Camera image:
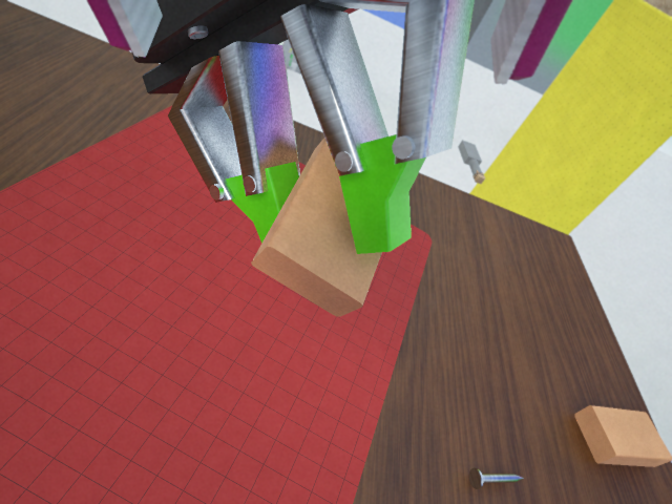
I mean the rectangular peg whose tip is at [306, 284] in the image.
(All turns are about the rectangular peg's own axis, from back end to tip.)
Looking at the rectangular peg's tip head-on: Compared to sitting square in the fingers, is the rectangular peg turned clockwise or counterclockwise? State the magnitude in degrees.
counterclockwise, 27°

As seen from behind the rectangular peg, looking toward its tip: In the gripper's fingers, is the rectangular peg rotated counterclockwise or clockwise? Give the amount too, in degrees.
clockwise, 27°

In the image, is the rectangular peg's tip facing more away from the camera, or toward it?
toward

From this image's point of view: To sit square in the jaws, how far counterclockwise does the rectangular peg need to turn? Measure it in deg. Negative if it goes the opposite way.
-27
